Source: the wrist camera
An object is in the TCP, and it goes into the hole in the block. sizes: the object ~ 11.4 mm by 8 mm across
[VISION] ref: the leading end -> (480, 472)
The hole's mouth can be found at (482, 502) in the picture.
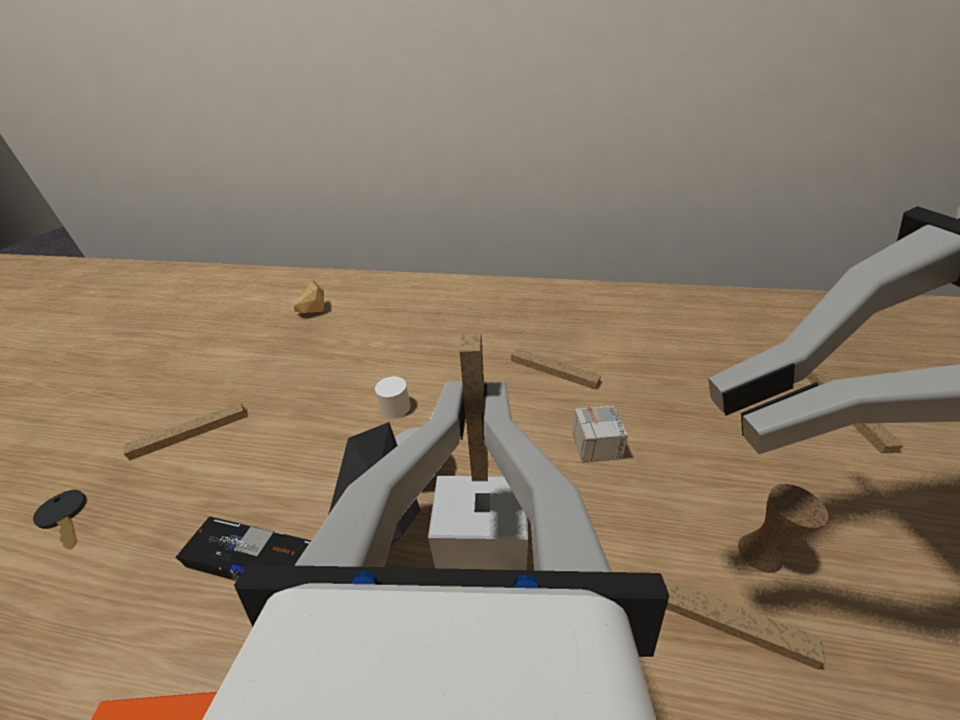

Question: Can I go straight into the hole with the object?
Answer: Yes. It's lined up and straight, so slide it straight in.
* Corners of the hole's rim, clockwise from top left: (475, 493), (490, 493), (489, 512), (474, 512)
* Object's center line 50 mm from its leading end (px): (475, 401)
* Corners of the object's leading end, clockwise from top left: (473, 464), (487, 464), (486, 481), (472, 481)
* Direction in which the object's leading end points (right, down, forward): [0.04, 0.78, 0.62]
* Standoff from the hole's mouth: 26.7 mm
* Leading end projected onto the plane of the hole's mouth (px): (482, 502)
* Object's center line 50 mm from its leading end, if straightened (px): (475, 401)
